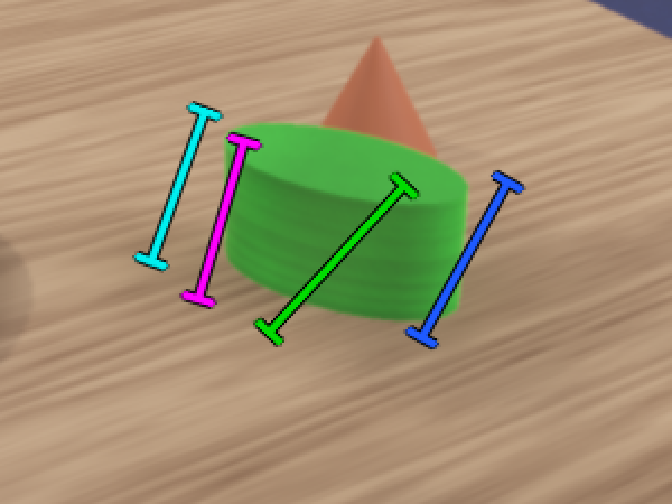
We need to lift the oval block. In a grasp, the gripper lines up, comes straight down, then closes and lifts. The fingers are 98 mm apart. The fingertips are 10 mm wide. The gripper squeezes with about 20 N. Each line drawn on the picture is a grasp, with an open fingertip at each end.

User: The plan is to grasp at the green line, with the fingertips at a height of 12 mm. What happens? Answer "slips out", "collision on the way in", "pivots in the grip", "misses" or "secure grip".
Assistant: secure grip
